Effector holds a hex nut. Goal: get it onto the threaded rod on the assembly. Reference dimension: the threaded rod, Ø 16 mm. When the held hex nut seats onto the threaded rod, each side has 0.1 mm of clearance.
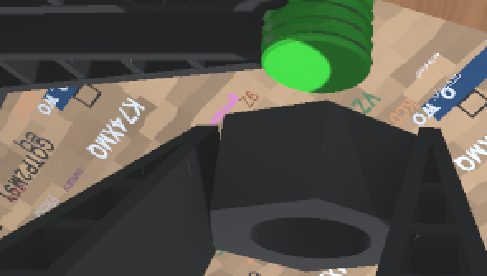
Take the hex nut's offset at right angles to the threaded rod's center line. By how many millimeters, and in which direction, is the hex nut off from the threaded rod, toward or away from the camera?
2.4 mm away from the camera

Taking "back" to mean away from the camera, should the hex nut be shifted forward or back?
forward

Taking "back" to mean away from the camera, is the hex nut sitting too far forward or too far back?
too far back

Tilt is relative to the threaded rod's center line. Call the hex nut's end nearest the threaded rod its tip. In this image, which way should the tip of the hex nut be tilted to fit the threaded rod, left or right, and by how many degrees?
Left, 2.2 degrees

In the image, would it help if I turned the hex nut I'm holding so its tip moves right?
No

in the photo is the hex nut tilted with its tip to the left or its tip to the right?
right

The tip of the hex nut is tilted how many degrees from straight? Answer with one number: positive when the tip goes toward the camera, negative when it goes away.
+1.6°

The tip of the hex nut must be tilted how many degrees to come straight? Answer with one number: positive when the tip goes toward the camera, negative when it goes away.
-1.6°

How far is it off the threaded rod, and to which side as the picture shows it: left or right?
1.1 mm to the right
